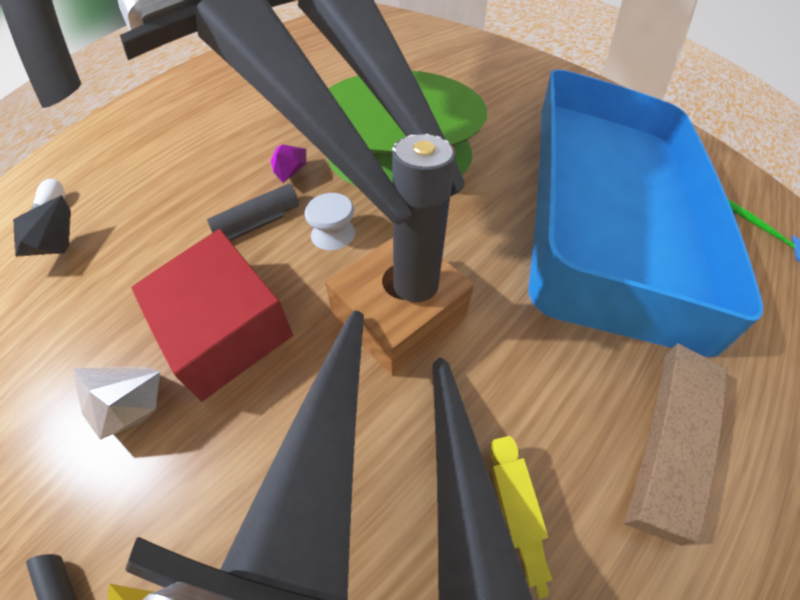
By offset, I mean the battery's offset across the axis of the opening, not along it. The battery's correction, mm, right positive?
-4.4 mm
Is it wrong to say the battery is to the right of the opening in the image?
No
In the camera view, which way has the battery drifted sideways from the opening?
To the right
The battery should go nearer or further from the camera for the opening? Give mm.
Further, 3.4 mm.
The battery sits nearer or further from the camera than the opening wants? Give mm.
Nearer, 3.4 mm.
